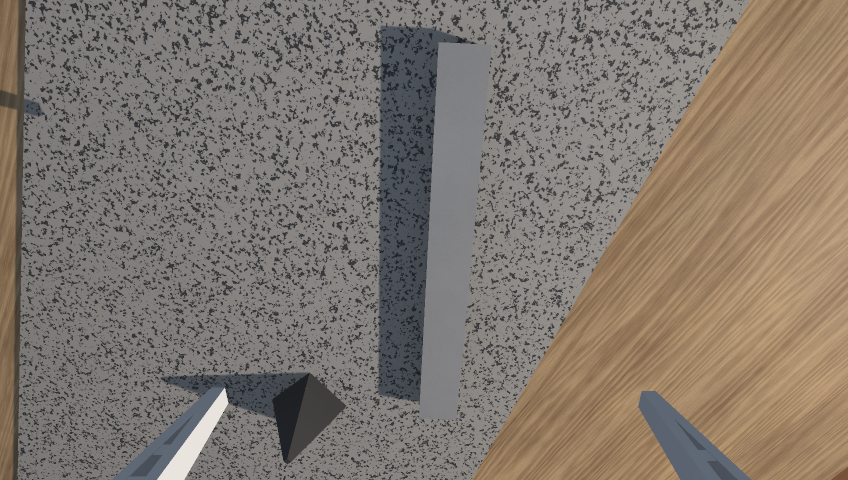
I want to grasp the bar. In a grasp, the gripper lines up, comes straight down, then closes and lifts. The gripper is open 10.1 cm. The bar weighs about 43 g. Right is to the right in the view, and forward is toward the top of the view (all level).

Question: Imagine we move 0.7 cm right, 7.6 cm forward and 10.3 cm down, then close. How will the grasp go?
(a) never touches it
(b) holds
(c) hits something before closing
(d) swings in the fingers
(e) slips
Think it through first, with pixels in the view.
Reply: Open fingertips: [326, 71] and [573, 70]
Their height above the table: 0.7 cm
Way in: clear.
The fingers overlap it by 0.5 cm from their tips.
Width at the pads: 1.9 cm
Once gripped, the pads press on it head-on.
Weight: about 43 g
Center of mass: [448, 258], 8.4 cm horizontally from the middle of where it's gripped
The pads can hold that.
Answer: b

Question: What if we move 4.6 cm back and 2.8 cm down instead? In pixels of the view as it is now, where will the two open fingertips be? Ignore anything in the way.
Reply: [286, 442] and [576, 445]

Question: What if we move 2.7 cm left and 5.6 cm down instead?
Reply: [224, 287] and [494, 288]

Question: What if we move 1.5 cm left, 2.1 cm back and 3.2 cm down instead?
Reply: [235, 377] and [536, 379]

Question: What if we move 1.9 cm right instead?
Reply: [304, 396] and [720, 399]
